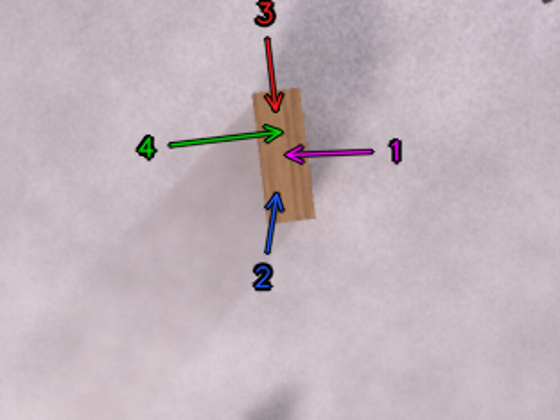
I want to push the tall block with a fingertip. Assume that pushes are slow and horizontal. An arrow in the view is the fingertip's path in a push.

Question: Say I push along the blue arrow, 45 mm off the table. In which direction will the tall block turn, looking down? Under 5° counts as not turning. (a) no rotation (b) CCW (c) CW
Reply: a
